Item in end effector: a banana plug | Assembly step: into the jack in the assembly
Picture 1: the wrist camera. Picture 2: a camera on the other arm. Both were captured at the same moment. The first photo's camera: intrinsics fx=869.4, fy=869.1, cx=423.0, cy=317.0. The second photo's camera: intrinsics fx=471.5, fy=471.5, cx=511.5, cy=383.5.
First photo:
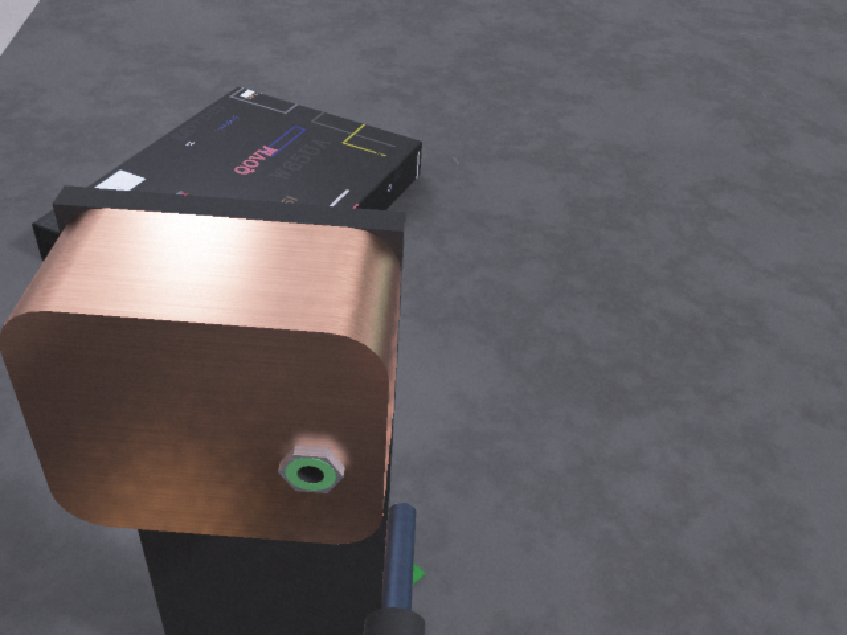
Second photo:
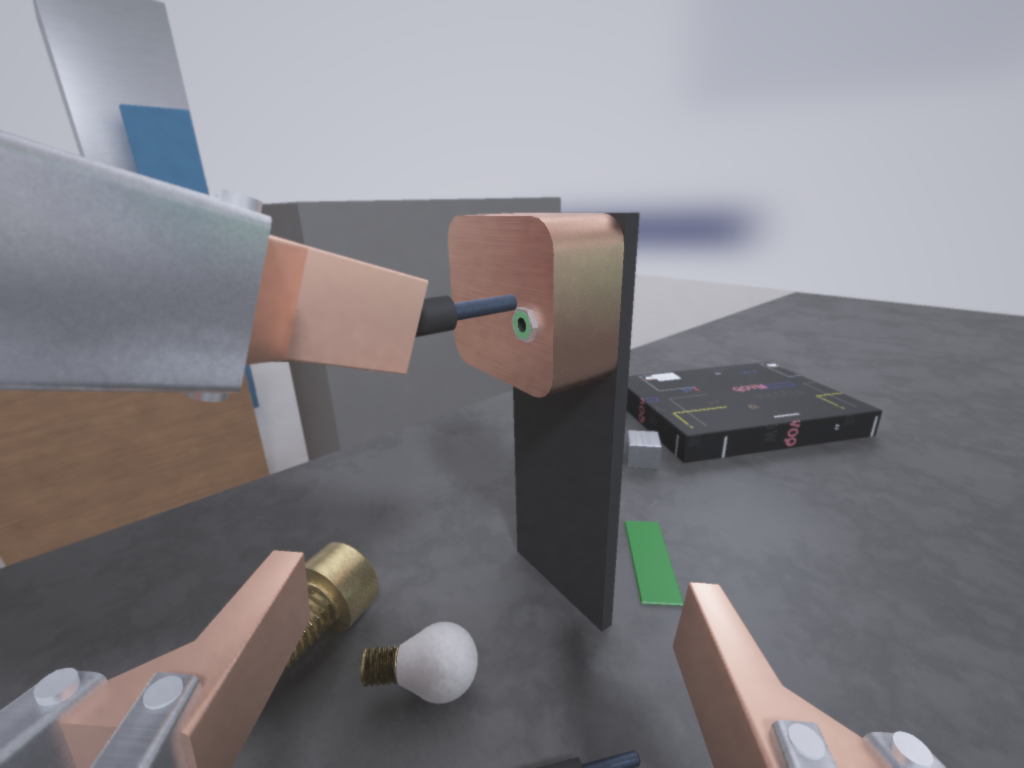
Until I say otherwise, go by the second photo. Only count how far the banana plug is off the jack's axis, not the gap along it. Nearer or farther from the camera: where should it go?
farther

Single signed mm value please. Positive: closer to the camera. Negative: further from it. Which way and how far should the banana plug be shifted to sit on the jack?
-17.7

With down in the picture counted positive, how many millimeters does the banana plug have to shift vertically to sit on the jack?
6.3 mm

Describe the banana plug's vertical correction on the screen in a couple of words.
Move it down
